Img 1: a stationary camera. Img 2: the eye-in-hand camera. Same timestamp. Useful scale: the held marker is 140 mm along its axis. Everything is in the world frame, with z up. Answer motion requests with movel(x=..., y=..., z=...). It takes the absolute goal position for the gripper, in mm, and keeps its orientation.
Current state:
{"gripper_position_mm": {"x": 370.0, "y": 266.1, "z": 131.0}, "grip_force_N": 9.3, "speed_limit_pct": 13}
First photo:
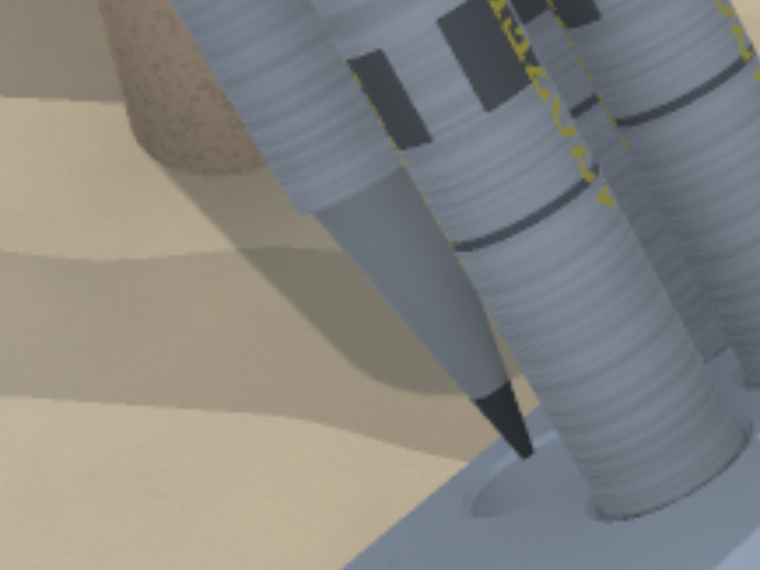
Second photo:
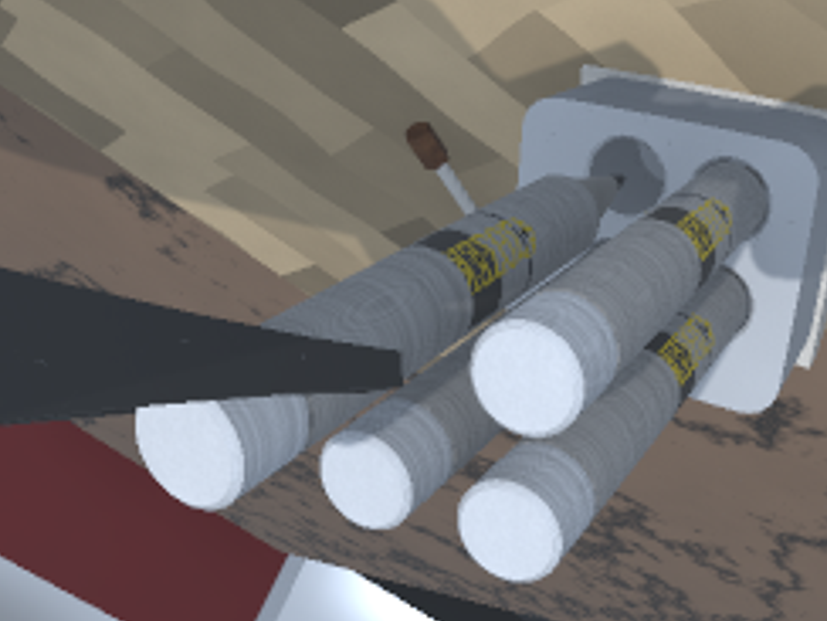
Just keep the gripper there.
movel(x=370.0, y=266.1, z=131.0)
